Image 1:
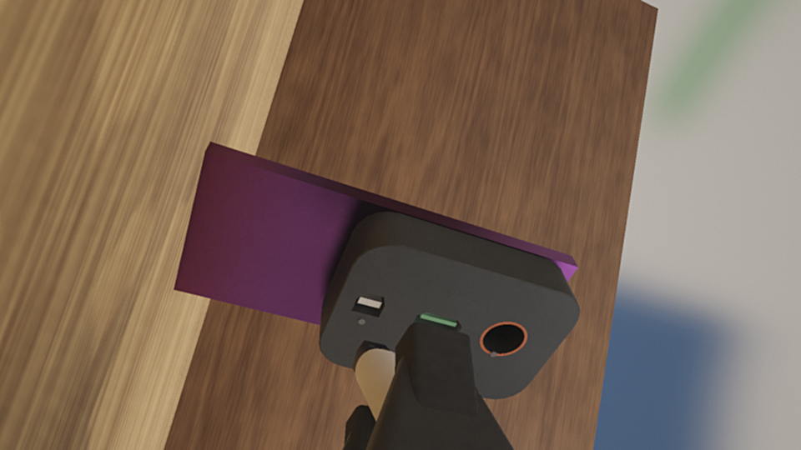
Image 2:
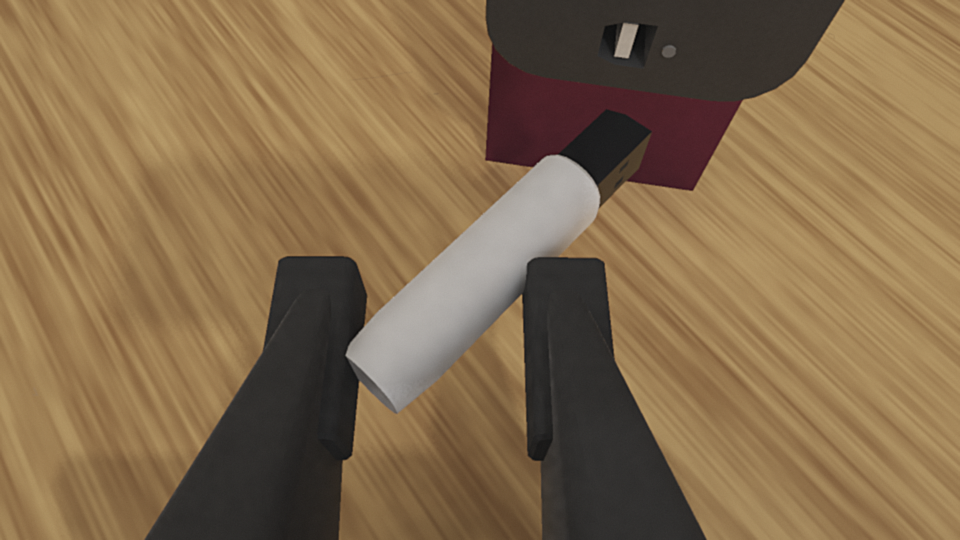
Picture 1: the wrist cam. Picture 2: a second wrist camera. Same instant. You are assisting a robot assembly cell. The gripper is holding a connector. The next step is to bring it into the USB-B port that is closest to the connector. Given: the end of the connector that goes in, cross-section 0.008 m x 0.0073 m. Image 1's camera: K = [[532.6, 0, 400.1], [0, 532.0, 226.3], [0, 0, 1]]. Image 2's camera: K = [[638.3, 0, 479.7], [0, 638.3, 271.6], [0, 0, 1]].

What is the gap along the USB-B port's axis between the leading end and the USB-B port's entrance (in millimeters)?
18.3

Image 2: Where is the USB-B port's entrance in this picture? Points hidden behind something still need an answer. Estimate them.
(625, 44)

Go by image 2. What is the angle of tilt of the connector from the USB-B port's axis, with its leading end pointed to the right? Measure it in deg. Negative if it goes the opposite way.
33

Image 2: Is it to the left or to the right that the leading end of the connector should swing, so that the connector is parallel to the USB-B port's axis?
Left

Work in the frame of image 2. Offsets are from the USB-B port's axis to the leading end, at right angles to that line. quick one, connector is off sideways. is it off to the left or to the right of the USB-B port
to the right

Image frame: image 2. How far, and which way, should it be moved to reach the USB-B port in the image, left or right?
0.8 mm left

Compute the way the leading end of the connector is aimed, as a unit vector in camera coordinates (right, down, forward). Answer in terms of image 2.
[0.68, -0.66, 0.34]

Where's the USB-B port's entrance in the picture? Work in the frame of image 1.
(369, 304)

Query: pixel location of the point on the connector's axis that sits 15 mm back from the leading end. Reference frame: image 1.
(382, 374)

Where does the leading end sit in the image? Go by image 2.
(624, 135)

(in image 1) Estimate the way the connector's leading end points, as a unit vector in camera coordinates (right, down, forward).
[-0.23, -0.03, 0.97]

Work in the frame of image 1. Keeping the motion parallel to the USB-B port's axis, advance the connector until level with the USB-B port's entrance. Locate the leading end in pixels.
(369, 306)

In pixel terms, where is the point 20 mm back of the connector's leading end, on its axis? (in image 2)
(531, 226)

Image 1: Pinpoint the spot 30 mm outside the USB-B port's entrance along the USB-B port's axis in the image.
(371, 391)

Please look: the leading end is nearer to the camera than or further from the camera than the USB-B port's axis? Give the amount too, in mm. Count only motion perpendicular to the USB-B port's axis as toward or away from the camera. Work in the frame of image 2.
0.2 mm nearer

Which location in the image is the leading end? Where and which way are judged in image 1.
(370, 356)

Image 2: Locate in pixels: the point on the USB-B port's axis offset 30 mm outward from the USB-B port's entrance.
(613, 204)

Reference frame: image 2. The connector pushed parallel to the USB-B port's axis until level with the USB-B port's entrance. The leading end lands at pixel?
(631, 43)
